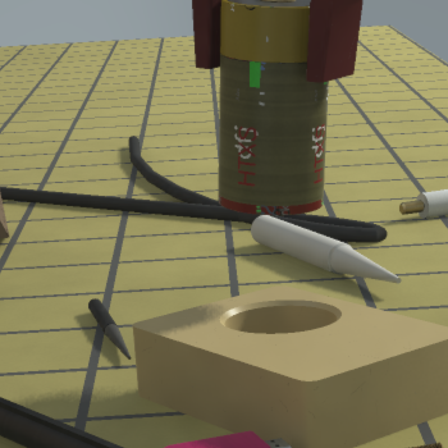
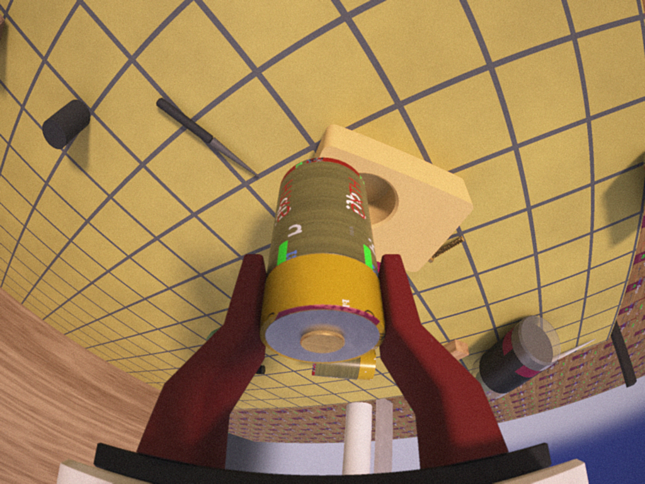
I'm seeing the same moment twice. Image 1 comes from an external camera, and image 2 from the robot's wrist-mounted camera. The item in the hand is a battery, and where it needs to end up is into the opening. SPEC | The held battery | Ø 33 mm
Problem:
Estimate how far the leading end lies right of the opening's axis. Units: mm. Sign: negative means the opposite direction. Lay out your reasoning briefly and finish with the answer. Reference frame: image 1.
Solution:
Leading end at (270, 203), opening at (280, 316)
Gap along the axis ≈ 27.8 mm
Pushed straight in, it lands at (274, 289)
Its miss has a component of 4.6 px left
Scale that way ≈ 3.22 px/mm
Offset = 4.6 / 3.22 = 1.4 mm
Final answer: -1.4
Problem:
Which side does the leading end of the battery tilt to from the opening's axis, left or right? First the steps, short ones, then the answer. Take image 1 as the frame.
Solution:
Leading end at (270, 203)
50 mm back along its center line: (275, 38)
If it were straight, that would be at (262, 38)
The difference has a component of 13.0 px right
At about 3.33 px/mm, that's 13.0 / 3.33 = 3.9 mm
Its back end leans asin(3.9 / 50) = 4° that way, so its leading end points left
Final answer: Left
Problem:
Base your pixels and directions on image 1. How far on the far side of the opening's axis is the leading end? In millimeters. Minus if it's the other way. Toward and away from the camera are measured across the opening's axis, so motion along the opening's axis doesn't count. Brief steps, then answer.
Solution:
Image 1: leading end at (270, 203), opening at (280, 316)
Image 2: leading end at (322, 193), opening at (362, 203)
Let g be the gap along the axis, d the offset away from image 1's camera, and s the offset to the right in image 1
s ≈ -1.4 mm
In image 1 it looks 35.4 mm out along the axis: 0.96 g + 0.27 d = 35.4
In image 2 it looks -3.8 mm out along the axis: 0.64 g - 0.69 d - 0.34 s = -3.8
Solving: g = 27.9 mm, d = 32.0 mm
Final answer: +32.0
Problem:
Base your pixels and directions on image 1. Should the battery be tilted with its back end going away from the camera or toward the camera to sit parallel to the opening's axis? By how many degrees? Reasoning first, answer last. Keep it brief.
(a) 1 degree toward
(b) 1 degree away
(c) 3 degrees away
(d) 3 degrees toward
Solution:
If it were straight, the battery would be seen about 79° from end-on
It's seen about 76° from end-on
Its back end leans 79 - 76 = 3° toward the camera, so its leading end points away from the camera
Final answer: c
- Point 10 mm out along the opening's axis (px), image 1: (279, 283)
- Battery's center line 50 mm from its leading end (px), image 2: (322, 304)
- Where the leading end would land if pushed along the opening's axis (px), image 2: (327, 155)
